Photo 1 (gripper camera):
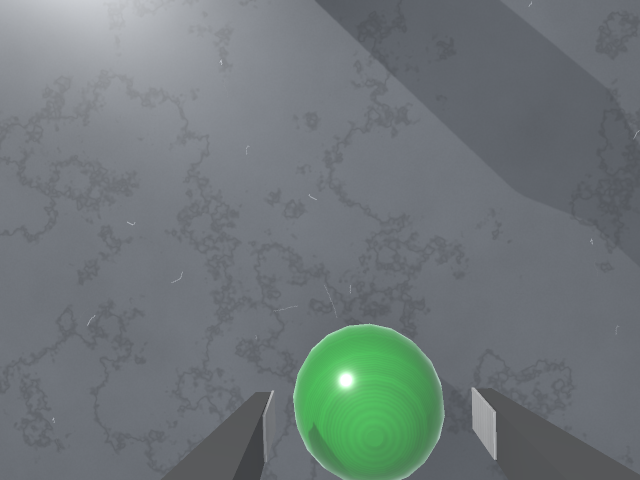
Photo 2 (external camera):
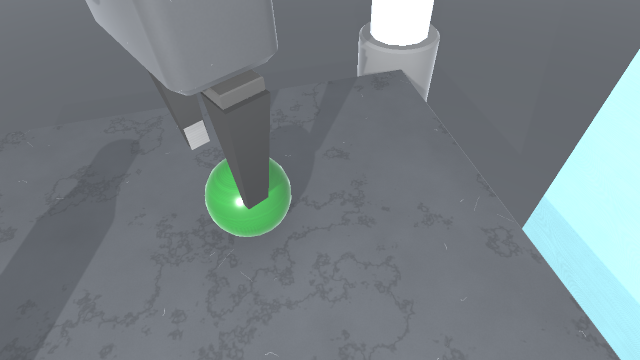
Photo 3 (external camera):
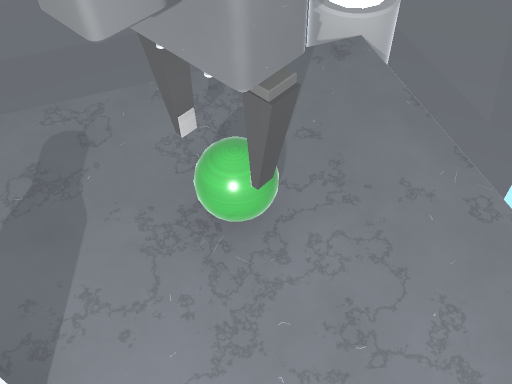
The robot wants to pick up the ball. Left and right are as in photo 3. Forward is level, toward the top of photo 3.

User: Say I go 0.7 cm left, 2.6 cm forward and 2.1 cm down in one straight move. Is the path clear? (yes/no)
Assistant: no
